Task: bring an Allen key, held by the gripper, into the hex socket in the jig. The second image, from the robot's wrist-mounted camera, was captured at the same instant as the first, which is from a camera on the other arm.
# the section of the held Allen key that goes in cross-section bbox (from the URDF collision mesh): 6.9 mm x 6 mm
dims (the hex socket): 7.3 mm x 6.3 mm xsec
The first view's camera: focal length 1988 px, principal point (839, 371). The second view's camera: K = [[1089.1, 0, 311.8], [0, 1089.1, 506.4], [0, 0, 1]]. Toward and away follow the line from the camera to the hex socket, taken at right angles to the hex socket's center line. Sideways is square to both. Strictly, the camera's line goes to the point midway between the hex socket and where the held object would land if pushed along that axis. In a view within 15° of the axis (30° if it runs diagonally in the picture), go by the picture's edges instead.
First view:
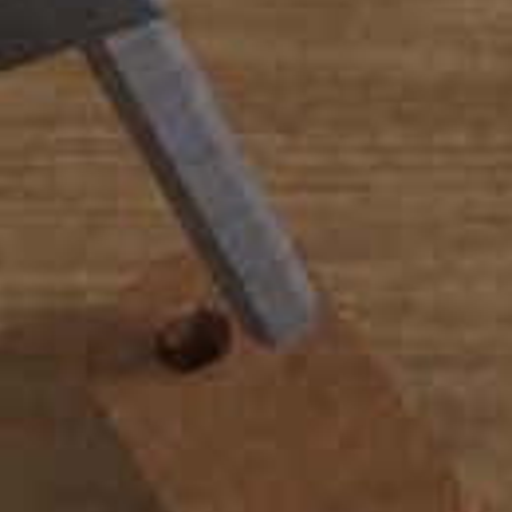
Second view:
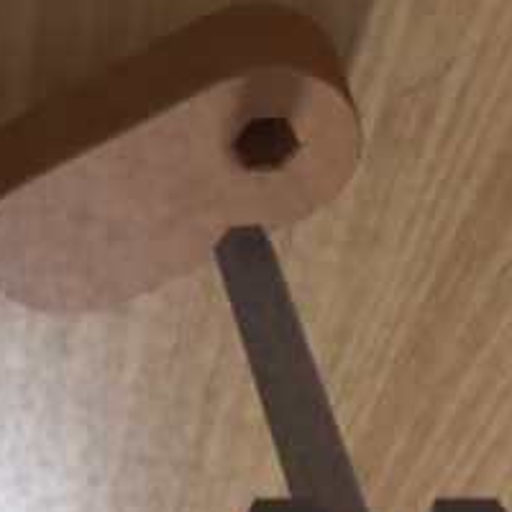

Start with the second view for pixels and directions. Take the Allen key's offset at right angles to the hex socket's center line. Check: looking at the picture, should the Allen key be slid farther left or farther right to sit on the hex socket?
Farther right
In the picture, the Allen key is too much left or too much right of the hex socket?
Too much left
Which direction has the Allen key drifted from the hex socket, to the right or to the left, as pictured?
It has drifted to the left.
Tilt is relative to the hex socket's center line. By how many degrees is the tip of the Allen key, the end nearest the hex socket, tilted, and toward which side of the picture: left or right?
4° to the left
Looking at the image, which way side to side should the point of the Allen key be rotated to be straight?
Right
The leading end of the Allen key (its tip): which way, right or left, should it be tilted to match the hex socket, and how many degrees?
Right, 4°
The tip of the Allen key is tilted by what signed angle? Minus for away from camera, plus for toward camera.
-3°
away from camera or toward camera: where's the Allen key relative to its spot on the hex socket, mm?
away from camera, 8.9 mm
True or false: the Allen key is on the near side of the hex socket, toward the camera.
False
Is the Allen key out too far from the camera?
Yes
